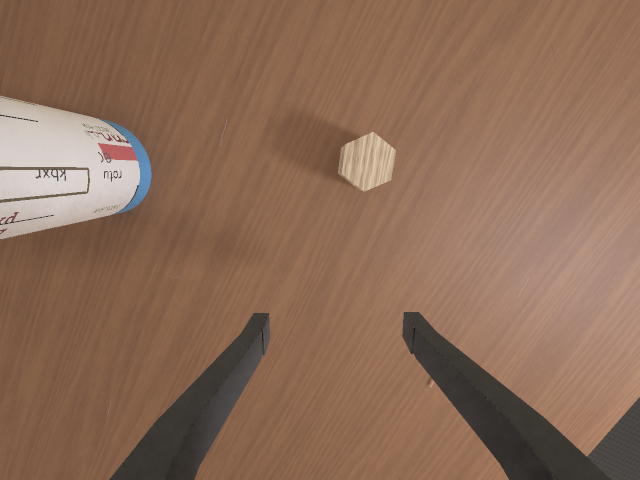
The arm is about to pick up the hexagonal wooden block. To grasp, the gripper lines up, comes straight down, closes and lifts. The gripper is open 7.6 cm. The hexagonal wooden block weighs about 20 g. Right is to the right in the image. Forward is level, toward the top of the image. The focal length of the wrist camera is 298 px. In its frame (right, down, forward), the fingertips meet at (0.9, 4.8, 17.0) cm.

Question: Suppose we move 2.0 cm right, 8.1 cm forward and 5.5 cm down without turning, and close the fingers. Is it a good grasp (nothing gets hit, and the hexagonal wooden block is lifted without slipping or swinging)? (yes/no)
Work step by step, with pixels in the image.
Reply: Open fingertips: (307, 177) and (417, 176)
Their height above the table: 2.1 cm
Way in: clear.
The fingers overlap it by 1.6 cm from their tips.
Width at the pads: 3.2 cm
Once gripped, the pads press on it head-on.
Weight: about 20 g
Center of mass: (364, 162), 1.0 cm horizontally from the middle of where it's gripped
The pads can hold that.
Answer: yes
